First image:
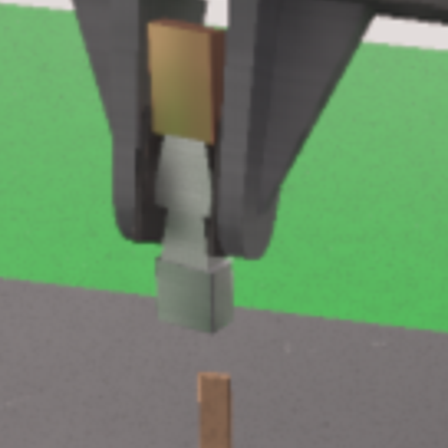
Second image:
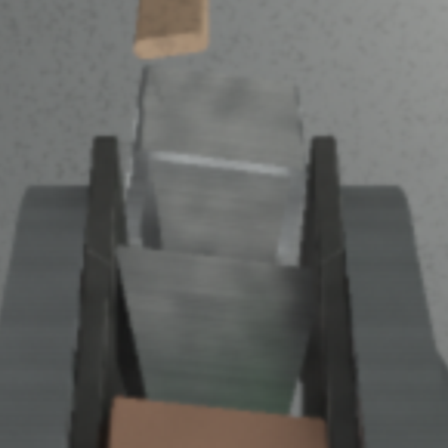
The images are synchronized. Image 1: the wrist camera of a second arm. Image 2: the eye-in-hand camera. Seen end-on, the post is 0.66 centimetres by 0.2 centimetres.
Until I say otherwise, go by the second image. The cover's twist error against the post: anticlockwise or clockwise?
The twist error is clockwise.

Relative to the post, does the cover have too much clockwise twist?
Yes.

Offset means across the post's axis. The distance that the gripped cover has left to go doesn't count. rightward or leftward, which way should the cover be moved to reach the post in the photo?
leftward

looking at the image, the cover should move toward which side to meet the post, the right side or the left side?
the left side

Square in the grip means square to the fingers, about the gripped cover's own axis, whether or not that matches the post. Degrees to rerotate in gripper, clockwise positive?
-9°

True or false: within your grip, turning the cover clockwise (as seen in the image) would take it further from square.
True

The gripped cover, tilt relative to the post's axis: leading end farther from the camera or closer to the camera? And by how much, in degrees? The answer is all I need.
0°

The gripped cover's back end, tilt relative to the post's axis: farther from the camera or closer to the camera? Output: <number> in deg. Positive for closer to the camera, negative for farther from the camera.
0

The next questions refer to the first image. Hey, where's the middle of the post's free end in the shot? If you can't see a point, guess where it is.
x=214, y=375

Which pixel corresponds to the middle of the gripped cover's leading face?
x=195, y=320

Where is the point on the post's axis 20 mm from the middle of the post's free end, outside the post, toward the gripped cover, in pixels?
x=212, y=277

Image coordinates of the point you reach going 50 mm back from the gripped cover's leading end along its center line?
x=187, y=46

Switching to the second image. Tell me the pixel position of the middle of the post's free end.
x=170, y=45

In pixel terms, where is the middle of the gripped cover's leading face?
x=214, y=114

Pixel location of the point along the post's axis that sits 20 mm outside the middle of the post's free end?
x=162, y=176

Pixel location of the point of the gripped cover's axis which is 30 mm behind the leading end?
x=214, y=376

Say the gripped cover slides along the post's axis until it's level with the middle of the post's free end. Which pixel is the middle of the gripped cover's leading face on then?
x=214, y=51

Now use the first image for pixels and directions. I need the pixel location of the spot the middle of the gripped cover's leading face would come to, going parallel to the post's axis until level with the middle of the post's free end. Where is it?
x=197, y=370

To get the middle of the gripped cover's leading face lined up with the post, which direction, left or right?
right

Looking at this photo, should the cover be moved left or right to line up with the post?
It should be moved right.
